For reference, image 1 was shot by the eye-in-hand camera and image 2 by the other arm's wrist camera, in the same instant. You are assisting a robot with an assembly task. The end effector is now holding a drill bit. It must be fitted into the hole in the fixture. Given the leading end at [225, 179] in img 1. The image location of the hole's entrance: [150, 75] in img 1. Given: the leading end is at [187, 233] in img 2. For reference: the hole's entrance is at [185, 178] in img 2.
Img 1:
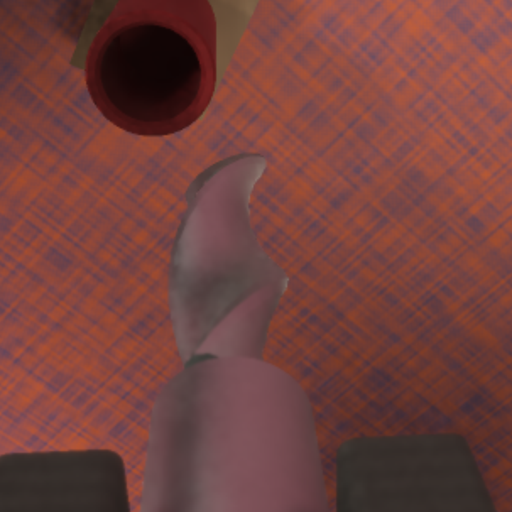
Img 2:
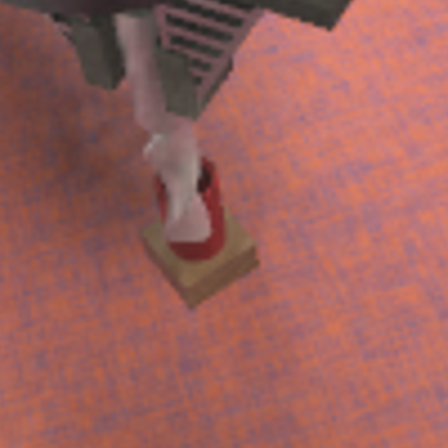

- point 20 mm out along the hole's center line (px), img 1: [135, 127]
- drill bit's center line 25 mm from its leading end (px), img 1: [227, 270]
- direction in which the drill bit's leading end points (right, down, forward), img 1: [-0.02, -0.37, 0.93]
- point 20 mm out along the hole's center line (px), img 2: [176, 131]
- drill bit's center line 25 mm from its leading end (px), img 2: [175, 175]
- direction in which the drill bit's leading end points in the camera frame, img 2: [0.00, 0.47, 0.88]
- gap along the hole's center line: 0 mm
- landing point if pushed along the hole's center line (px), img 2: [187, 233]
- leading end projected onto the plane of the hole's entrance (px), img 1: [225, 179]
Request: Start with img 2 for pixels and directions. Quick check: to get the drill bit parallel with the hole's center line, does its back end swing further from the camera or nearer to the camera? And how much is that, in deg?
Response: 0°
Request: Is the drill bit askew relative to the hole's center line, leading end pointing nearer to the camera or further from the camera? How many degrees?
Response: 0°
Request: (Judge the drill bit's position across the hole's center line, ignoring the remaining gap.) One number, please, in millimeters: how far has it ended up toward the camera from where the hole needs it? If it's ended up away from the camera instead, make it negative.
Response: +18 mm
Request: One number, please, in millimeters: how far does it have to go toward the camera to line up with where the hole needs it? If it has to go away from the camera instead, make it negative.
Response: -18 mm
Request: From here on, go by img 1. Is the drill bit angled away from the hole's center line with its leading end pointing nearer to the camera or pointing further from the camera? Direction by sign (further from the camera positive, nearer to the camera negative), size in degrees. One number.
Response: 1
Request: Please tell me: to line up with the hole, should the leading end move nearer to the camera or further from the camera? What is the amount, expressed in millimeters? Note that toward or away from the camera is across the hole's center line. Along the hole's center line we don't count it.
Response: 14 mm nearer
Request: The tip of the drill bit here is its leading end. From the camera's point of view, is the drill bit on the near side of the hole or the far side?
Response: The far side.
